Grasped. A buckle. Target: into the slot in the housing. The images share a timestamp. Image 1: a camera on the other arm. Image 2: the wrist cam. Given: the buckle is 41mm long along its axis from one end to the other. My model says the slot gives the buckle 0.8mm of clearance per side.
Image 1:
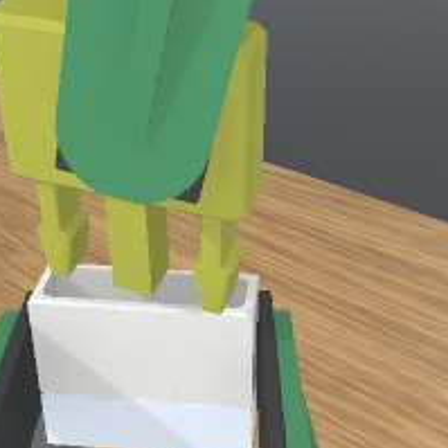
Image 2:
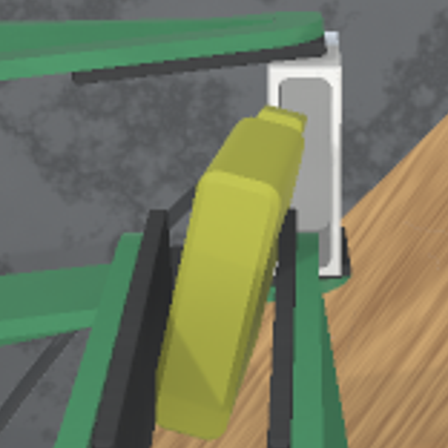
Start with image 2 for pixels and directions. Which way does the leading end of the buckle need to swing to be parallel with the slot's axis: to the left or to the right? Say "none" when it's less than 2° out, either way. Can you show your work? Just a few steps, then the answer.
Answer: Leading end at (267, 191)
30 mm back along its center line: (228, 274)
If it were straight, that would be at (256, 272)
The difference has a component of 27.8 px to the left
At about 8.02 px/mm, that's 27.8 / 8.02 = 3.5 mm
Its tail end leans asin(3.5 / 30) = 7° that way, so its leading end points to the right
=> left
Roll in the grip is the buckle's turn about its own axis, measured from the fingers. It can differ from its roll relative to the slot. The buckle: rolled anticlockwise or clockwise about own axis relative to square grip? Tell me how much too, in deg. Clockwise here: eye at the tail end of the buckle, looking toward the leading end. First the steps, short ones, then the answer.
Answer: Across its leading end, its midline runs from (246, 186) to (288, 197)
Square in the fingers, that would run from (245, 190) to (288, 192)
So it's rolled about 13° clockwise
=> clockwise, 13°
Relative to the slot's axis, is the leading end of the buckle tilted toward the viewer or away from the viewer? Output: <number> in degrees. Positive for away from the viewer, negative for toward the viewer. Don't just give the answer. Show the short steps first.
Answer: If it were straight, the buckle would be seen about 20° from end-on
It's seen about 22° from end-on
Its tail end leans 22 - 20 = 2° away from the viewer, so its leading end points toward the viewer
=> -2
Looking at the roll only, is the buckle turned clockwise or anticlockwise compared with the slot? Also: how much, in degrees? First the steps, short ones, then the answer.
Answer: Across its leading end, its midline runs from (246, 186) to (288, 197)
Matched to the slot, that would run from (245, 190) to (288, 192)
So it's rolled about 13° clockwise
=> clockwise, 13°
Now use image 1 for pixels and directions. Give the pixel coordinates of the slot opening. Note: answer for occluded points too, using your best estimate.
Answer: (145, 286)
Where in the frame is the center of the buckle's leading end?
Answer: (142, 279)
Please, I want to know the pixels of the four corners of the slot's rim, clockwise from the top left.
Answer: (54, 266), (248, 277), (244, 308), (39, 295)
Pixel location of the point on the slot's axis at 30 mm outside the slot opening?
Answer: (135, 107)
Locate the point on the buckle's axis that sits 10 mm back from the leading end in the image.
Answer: (137, 225)
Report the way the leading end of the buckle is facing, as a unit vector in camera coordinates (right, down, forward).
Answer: [0.00, 0.81, 0.59]
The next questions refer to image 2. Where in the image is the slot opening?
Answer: (305, 175)
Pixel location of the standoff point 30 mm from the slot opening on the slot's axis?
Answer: (303, 249)
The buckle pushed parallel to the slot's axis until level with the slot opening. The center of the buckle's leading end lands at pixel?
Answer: (268, 180)
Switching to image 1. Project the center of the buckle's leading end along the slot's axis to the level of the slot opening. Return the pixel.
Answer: (143, 308)
